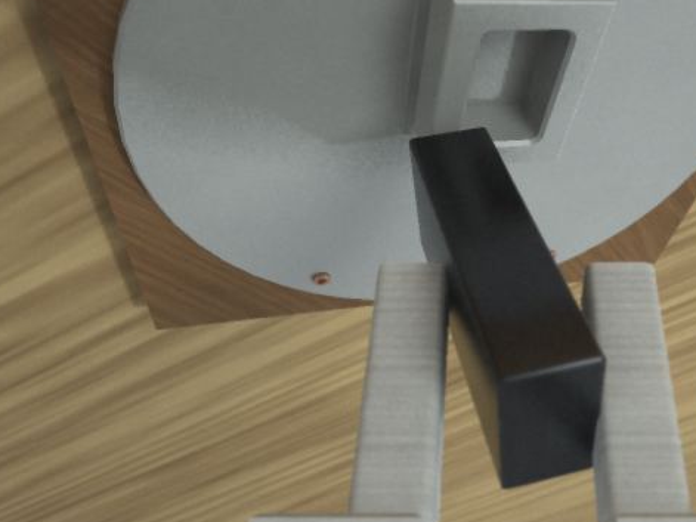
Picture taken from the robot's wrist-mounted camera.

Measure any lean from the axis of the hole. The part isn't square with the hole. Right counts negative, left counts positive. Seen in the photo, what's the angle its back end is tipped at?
-5°

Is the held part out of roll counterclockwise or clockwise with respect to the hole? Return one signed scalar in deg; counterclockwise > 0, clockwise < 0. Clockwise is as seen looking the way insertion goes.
8

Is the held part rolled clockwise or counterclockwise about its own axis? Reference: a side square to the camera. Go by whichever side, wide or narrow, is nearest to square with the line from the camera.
Clockwise

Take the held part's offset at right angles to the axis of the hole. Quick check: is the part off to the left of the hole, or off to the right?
It's off to the left.

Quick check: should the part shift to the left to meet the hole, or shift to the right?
It should shift to the right.

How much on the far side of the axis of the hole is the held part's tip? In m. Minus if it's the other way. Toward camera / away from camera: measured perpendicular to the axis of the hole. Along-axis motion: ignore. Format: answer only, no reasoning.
0.012

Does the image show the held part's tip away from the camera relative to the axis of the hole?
Yes

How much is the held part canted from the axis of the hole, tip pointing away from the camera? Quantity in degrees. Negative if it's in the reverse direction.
17
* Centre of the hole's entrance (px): (513, 93)
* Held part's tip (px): (452, 188)
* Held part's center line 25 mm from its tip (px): (486, 272)
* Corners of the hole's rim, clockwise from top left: (483, 33), (574, 33), (537, 142), (459, 146)
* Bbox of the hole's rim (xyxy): [459, 33, 574, 146]
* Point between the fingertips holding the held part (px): (515, 283)
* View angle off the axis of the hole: 47 deg
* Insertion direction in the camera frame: [-0.26, -0.85, 0.46]
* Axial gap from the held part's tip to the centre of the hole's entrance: 0.006 m
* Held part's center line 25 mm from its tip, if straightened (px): (485, 301)
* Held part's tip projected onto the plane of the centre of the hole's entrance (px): (445, 165)
